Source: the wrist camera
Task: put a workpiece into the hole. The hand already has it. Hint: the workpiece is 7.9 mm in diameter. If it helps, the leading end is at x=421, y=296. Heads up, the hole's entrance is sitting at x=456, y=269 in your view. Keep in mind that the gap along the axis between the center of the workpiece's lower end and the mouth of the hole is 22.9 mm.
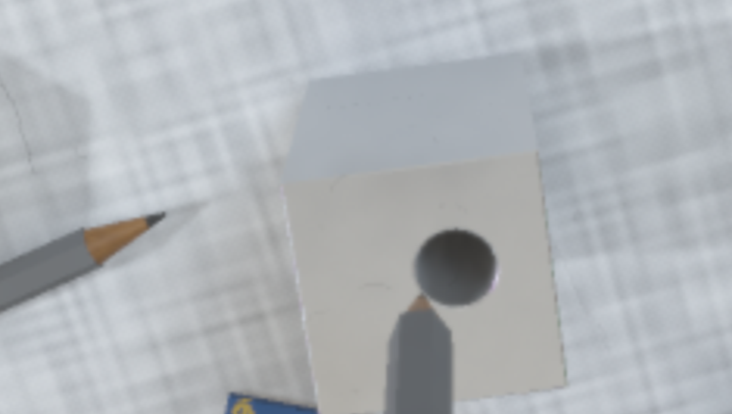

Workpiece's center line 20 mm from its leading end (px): x=420, y=354
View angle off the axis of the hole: 20°
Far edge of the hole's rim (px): x=456, y=307
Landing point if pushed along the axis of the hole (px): x=422, y=240

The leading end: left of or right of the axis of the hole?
Left

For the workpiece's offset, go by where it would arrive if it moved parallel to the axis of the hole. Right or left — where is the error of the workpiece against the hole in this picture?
Left
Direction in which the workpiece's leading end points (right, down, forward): [-0.04, -0.28, 0.96]
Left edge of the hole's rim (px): x=414, y=269

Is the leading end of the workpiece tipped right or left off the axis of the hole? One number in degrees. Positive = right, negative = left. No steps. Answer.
0

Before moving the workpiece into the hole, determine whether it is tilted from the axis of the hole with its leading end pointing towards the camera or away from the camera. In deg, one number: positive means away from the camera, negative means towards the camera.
0

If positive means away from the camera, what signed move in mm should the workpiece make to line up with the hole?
+4.4 mm

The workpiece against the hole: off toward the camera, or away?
toward the camera
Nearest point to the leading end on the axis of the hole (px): x=457, y=327
